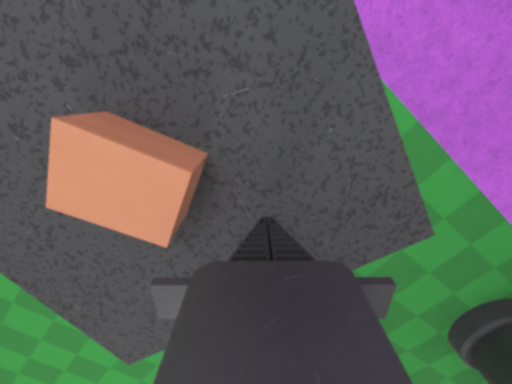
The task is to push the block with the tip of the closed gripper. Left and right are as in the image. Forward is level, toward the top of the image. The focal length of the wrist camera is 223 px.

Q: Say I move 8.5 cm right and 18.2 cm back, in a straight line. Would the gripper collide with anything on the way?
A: No.
